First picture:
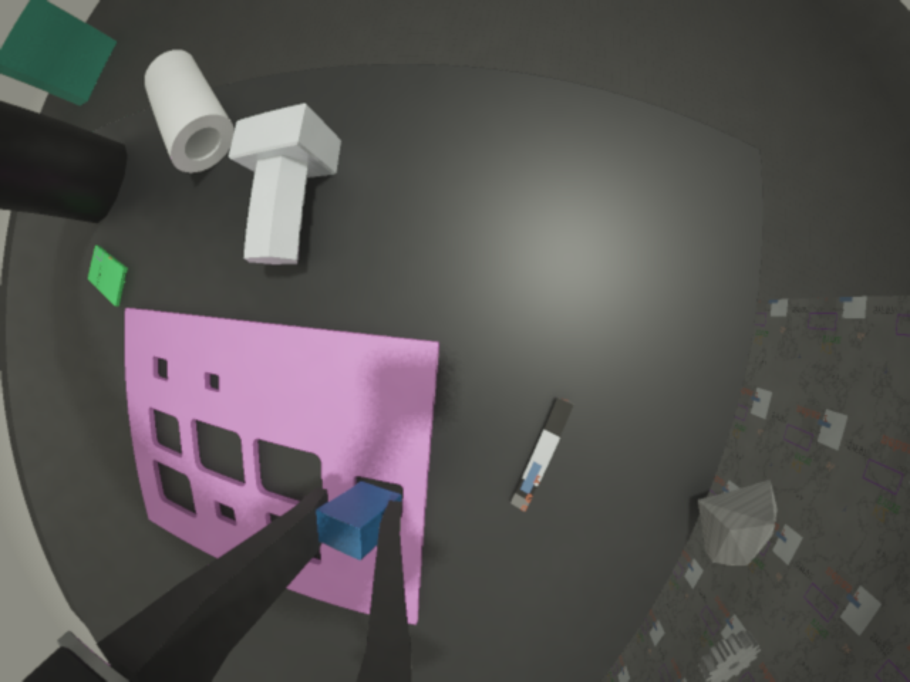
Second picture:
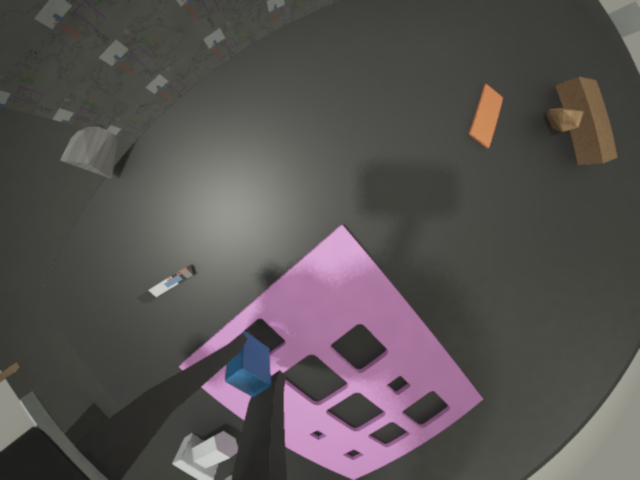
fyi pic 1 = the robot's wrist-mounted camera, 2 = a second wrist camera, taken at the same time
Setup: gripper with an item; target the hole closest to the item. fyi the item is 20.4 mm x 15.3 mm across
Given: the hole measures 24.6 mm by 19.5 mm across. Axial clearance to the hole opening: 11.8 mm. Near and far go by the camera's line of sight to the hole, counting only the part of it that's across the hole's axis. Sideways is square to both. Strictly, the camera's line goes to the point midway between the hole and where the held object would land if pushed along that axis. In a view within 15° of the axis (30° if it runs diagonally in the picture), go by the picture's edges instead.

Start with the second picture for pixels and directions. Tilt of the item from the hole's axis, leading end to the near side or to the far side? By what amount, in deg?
Near side, 6°

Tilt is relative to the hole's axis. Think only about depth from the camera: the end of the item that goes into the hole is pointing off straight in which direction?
Toward the camera

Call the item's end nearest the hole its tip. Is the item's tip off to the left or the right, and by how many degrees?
The left, 12°

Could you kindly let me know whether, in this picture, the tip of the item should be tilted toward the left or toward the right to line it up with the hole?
The tip should be tilted toward the right.
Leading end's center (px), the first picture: (380, 502)
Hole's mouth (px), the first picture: (377, 497)
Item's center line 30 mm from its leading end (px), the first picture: (338, 535)
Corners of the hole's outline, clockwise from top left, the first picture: (352, 474), (404, 484), (402, 520), (353, 509)
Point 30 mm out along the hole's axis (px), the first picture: (354, 531)
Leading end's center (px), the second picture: (249, 346)
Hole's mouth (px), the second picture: (263, 338)
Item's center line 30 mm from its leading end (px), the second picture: (248, 383)
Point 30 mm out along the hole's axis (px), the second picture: (254, 364)
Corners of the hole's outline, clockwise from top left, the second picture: (240, 333), (260, 316), (287, 342), (266, 357)
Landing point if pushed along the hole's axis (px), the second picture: (253, 337)
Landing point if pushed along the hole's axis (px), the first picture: (388, 490)
